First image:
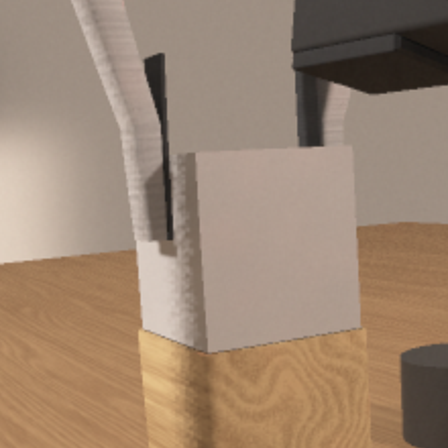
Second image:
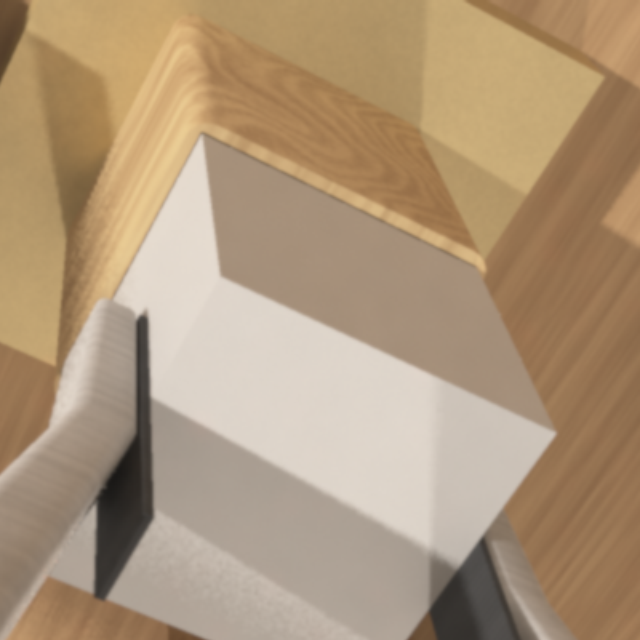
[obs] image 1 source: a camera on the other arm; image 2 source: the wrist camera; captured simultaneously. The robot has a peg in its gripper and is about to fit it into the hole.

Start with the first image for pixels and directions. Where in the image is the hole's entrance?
x=247, y=329
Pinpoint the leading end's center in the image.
x=247, y=328
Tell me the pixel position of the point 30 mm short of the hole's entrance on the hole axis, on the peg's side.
x=239, y=198
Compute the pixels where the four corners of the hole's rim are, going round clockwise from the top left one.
x=142, y=329, x=279, y=309, x=362, y=328, x=208, y=354
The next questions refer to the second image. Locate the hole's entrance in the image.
x=265, y=331
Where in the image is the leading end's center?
x=265, y=331
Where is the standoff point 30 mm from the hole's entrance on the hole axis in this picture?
x=287, y=453
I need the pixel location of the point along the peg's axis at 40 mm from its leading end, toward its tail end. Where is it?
x=296, y=504
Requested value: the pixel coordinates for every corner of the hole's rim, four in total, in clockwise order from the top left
x=201, y=131, x=478, y=267, x=321, y=505, x=61, y=392
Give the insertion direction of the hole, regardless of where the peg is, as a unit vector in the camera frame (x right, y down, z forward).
[-0.01, -0.51, 0.86]
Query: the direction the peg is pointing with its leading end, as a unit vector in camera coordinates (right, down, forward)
[-0.01, -0.51, 0.86]
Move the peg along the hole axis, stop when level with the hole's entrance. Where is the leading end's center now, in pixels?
x=265, y=330
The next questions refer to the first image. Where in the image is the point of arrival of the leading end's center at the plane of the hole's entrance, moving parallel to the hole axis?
x=247, y=329
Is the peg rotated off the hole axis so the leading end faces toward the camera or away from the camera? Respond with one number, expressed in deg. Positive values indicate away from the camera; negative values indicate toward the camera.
0
